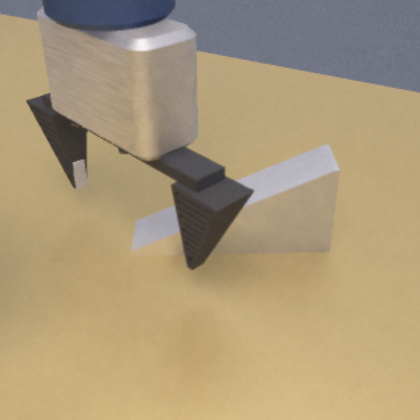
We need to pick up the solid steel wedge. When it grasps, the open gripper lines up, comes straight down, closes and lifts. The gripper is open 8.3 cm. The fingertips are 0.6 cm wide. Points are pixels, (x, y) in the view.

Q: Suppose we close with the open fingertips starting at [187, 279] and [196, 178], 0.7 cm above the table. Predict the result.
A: It's held firmly, and lifts cleanly.
